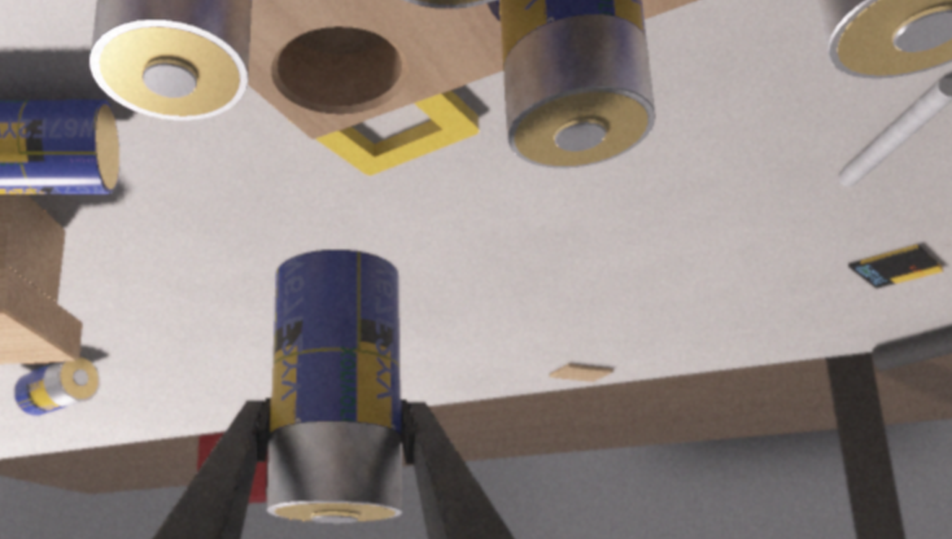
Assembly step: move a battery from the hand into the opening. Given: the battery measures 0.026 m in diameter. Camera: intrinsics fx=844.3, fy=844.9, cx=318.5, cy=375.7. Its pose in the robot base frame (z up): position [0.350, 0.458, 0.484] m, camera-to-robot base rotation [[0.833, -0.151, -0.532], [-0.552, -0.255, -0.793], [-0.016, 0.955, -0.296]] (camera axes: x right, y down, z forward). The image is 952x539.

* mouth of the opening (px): x=339, y=73
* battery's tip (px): x=337, y=274
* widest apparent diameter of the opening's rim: 125 px
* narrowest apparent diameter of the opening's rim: 80 px
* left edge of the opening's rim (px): x=276, y=73
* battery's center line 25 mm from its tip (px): x=336, y=388
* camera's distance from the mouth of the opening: 20.4 cm
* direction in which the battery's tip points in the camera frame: [0.02, -0.95, 0.30]
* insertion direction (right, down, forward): [0.02, -0.95, 0.30]
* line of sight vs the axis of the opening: 53°
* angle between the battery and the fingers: 56°
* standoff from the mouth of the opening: 49.7 mm
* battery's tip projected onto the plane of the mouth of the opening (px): x=339, y=73
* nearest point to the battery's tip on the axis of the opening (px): x=337, y=274
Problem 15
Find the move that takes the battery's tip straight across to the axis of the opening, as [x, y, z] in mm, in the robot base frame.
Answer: [0.0, 0.0, 0.0]
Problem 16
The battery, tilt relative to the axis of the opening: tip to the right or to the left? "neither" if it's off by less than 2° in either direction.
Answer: neither
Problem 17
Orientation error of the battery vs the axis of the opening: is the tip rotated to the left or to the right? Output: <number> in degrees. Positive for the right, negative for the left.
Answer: 0
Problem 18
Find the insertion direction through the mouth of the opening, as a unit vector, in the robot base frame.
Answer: [0.00, 0.00, -1.00]
